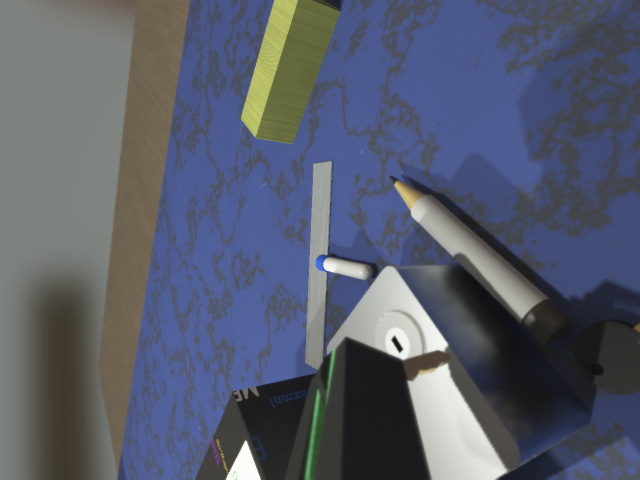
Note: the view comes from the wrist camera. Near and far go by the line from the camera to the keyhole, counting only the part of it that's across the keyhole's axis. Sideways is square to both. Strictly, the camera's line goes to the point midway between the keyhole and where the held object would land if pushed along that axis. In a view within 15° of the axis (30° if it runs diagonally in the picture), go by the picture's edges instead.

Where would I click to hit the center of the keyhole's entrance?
x=397, y=344
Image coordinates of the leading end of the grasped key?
x=448, y=358
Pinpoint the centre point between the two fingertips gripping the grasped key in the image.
x=354, y=366
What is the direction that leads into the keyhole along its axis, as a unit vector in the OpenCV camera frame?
[0.81, 0.00, 0.58]
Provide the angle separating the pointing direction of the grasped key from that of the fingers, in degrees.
57 deg
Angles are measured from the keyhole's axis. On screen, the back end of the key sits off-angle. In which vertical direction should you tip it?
Up
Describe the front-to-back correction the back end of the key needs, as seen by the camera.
Leaning toward the camera
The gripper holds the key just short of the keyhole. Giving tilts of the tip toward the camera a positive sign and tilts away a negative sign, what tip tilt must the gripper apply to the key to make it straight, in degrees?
-6°
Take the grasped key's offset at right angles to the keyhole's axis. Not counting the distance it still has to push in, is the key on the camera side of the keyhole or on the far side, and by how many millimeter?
On the camera side, 23 mm.
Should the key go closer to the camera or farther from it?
Farther
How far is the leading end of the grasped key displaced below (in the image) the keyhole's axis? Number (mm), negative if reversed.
8
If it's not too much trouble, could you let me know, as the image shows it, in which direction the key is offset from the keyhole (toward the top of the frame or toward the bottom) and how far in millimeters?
Toward the bottom of the frame, 8 mm
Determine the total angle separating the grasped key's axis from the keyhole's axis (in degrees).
6 deg
